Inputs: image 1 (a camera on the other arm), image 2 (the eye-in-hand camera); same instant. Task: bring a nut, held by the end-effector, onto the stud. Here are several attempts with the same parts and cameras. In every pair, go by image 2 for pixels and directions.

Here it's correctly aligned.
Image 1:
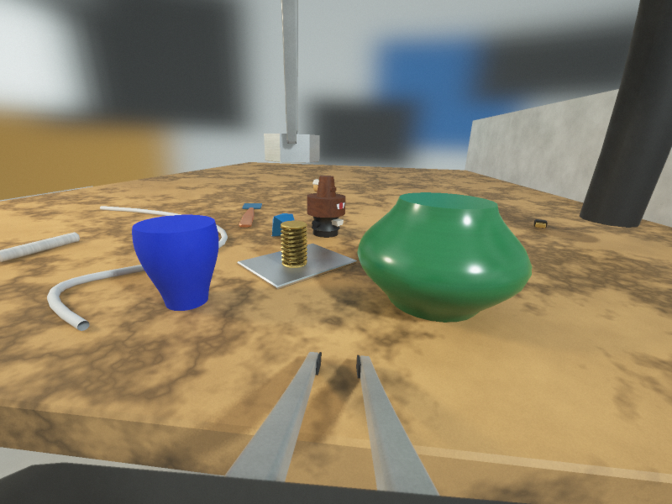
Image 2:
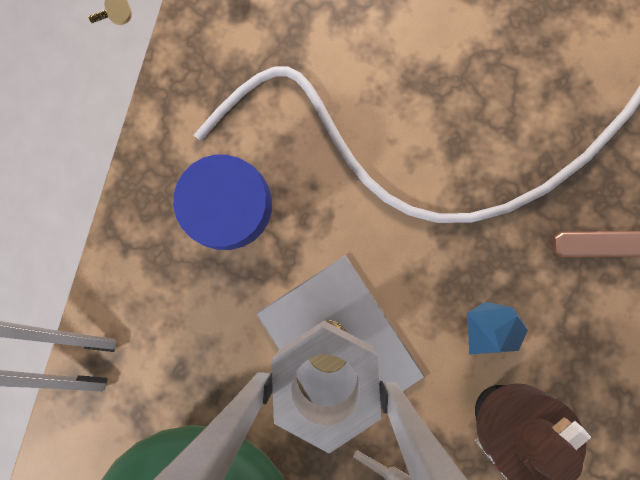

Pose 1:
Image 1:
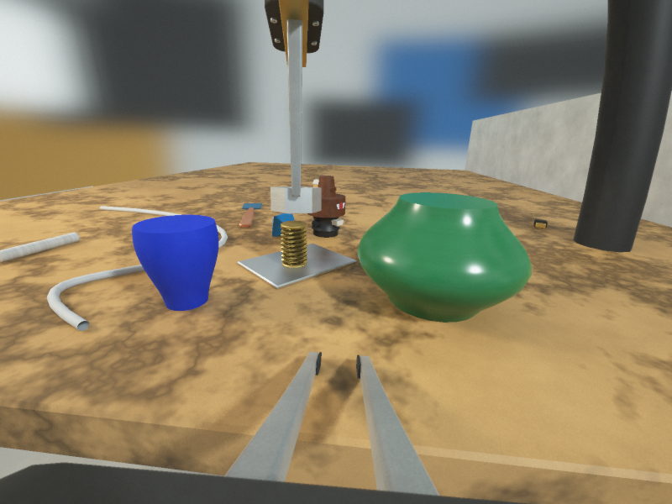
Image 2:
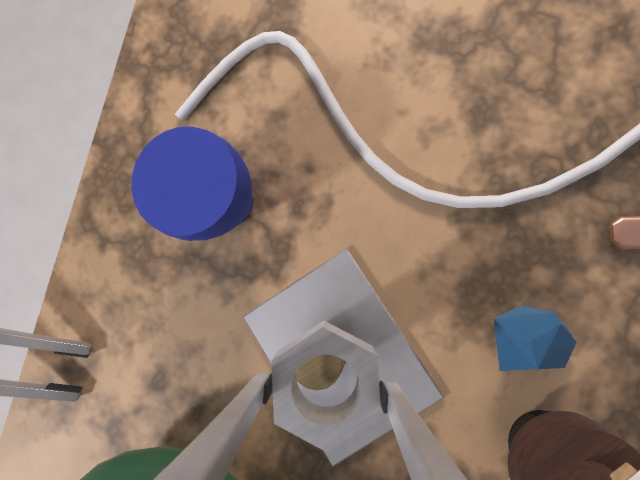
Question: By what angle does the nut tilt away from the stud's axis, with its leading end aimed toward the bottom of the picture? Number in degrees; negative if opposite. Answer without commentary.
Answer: -1
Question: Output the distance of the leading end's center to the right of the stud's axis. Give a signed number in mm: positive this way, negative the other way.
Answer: 6.0
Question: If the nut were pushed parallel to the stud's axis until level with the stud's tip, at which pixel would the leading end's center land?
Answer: [329, 369]
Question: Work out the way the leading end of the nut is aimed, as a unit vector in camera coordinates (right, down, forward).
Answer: [0.03, 0.08, 1.00]

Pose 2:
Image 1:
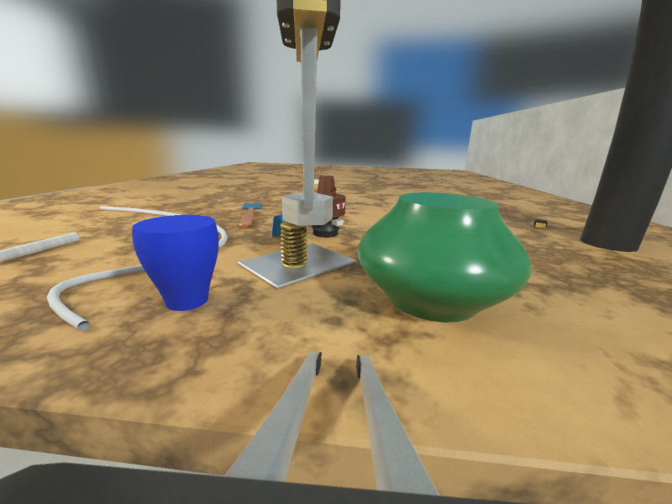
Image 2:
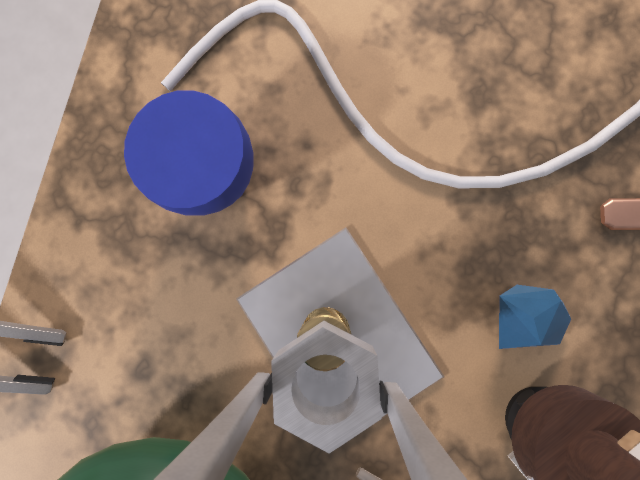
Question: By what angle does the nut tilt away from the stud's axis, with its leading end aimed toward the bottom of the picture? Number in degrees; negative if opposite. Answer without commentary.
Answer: 0
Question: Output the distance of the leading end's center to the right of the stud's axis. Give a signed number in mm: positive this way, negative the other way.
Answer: 1.1
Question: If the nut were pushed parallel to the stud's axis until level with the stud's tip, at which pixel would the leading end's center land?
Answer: [326, 373]
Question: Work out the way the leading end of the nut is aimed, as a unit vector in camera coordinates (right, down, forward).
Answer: [0.03, 0.08, 1.00]

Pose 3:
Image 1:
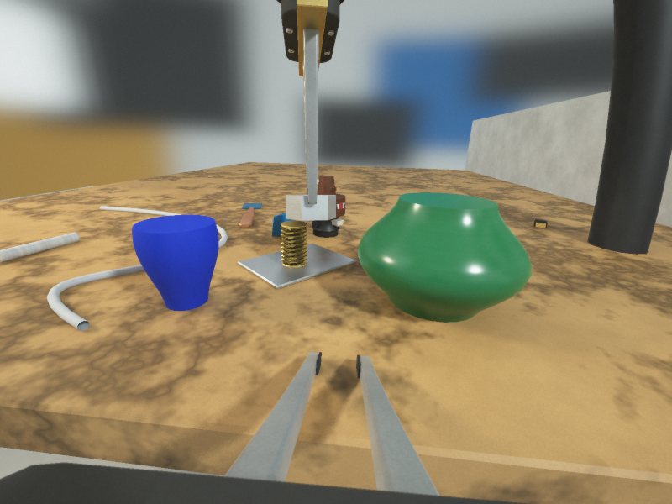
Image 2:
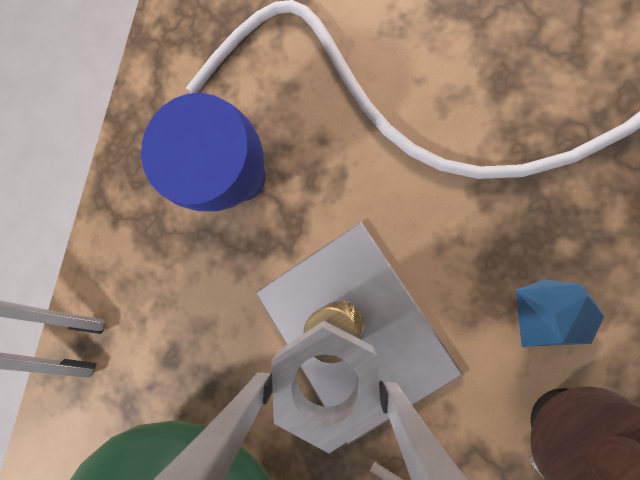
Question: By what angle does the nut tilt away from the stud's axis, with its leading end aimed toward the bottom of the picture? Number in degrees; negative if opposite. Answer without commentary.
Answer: 0
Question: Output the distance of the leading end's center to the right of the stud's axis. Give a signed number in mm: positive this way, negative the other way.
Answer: -0.5
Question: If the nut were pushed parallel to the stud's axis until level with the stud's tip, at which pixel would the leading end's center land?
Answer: [328, 372]
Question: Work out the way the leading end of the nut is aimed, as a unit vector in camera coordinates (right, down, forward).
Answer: [0.03, 0.08, 1.00]
